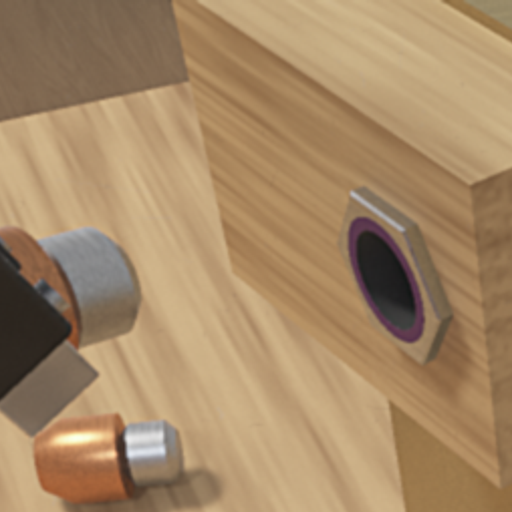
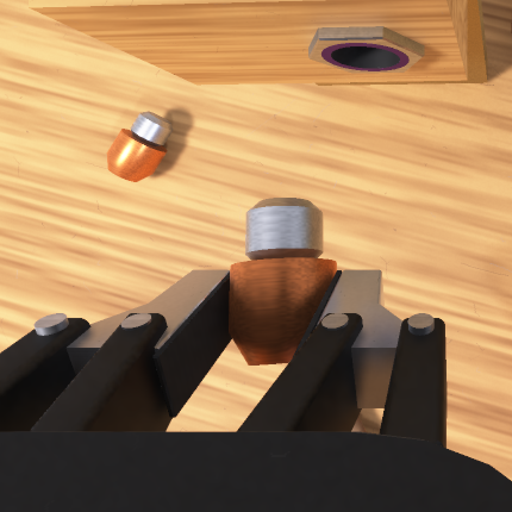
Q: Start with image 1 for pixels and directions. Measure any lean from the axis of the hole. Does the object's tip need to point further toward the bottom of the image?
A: No
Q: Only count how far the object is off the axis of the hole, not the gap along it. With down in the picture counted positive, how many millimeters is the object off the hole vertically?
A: -16 mm
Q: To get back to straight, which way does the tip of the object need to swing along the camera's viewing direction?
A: Toward the camera
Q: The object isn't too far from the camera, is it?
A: Yes, it is.
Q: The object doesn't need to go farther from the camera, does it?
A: No, it doesn't.
